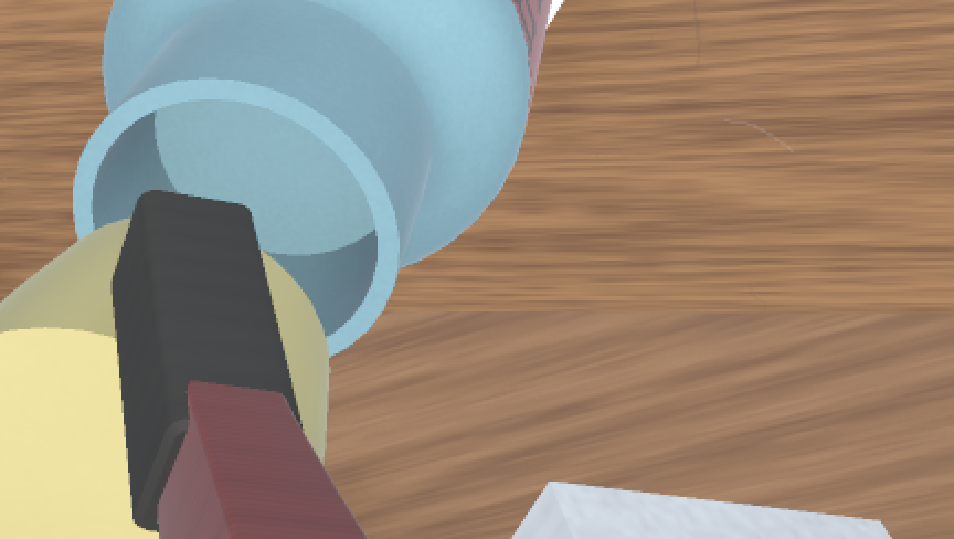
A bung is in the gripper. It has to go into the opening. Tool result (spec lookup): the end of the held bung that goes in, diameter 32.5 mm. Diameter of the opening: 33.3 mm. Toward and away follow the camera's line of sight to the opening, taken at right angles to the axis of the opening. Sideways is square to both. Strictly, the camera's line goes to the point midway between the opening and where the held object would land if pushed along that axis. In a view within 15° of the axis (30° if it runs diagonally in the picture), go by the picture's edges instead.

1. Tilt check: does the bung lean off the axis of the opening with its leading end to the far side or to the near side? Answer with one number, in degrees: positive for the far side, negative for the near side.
1

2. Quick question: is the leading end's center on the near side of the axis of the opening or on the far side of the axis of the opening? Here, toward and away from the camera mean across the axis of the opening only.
Near side

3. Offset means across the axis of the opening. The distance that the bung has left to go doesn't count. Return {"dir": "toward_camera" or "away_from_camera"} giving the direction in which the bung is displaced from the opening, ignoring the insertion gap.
{"dir": "toward_camera"}

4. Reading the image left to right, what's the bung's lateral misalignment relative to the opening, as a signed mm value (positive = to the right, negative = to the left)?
+1.1 mm

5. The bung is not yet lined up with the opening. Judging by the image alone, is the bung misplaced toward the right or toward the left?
Toward the right

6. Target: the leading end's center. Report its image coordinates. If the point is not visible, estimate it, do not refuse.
(182, 346)

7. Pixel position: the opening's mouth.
(230, 234)

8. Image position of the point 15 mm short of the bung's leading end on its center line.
(130, 445)

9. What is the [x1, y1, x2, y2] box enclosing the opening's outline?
[92, 100, 377, 354]

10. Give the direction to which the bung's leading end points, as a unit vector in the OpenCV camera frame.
[0.30, -0.52, 0.80]

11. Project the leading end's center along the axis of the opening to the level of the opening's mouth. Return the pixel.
(250, 218)
